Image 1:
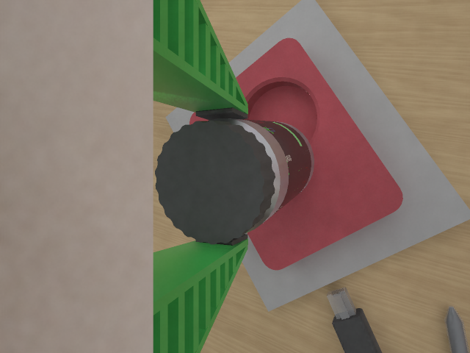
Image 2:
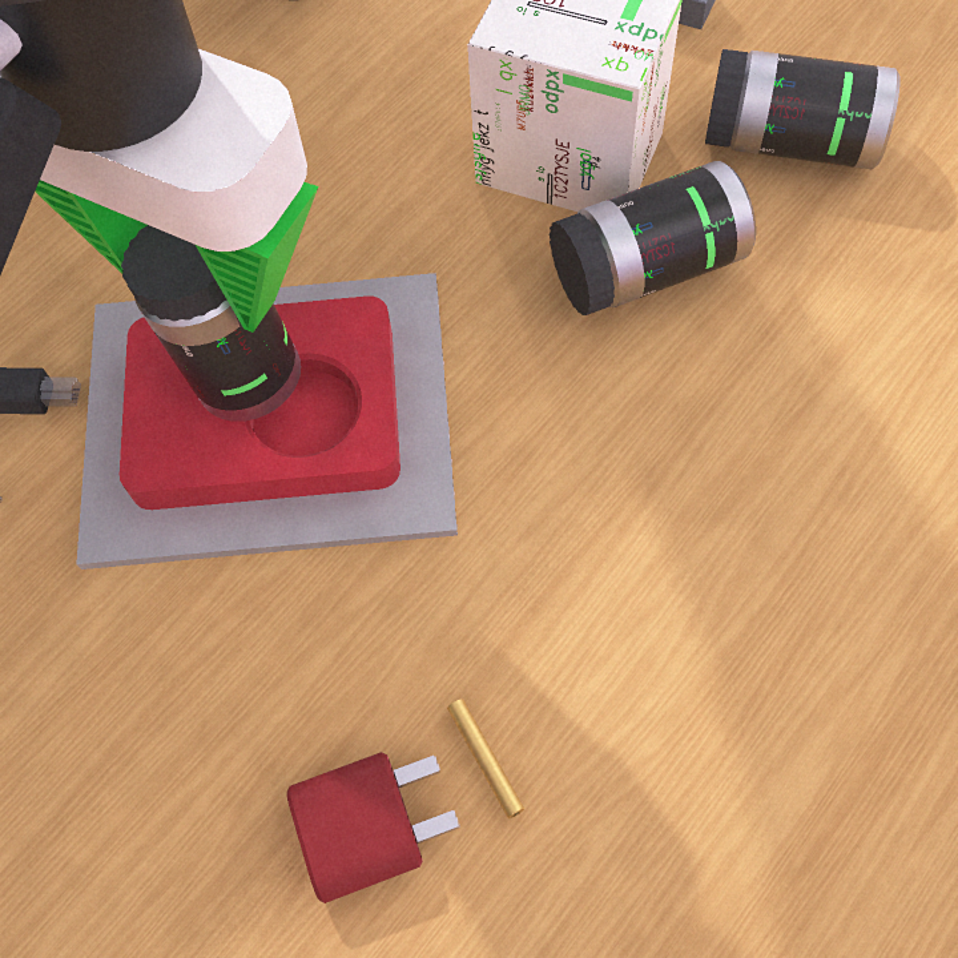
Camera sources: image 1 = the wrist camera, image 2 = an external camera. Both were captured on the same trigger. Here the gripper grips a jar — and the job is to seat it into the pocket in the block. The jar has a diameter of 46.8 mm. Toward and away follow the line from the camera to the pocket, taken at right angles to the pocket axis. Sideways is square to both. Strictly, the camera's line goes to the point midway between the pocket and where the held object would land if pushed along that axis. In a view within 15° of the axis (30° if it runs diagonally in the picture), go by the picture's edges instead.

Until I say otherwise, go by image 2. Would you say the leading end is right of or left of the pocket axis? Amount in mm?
16.9 mm left
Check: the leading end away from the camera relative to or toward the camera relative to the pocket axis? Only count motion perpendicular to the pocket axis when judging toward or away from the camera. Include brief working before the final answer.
Image 2: leading end at (250, 378), pocket at (302, 404)
Image 1: leading end at (275, 161), pocket at (276, 120)
Let g be the gap along the axis, d the offset away from image 2's camera, and s the offset to the right in image 2
s ≈ -16.9 mm
In image 2 it looks 17.8 mm out along the axis: 0.52 g + 0.85 d + 0.03 s = 17.8
In image 1 it looks 21.5 mm across the axis (down is positive): 0.99 d - 0.17 s = 21.5
Solving: g = 4.5 mm, d = 18.8 mm
=> away
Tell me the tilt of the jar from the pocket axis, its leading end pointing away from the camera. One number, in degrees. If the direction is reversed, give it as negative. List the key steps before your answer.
Leading end at (250, 378)
50 mm back along its center line: (209, 307)
If it were straight, that would be at (223, 312)
The difference has a component of 10.7 px away from the camera
At about 2.06 px/mm, that's 10.7 / 2.06 = 5.2 mm
Its back end leans asin(5.2 / 50) = 6° that way, so its leading end points toward the camera
=> -6
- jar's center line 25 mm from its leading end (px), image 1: (260, 166)
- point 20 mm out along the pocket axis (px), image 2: (294, 380)
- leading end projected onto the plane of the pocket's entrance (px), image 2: (252, 382)
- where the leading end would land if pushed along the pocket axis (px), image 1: (277, 161)
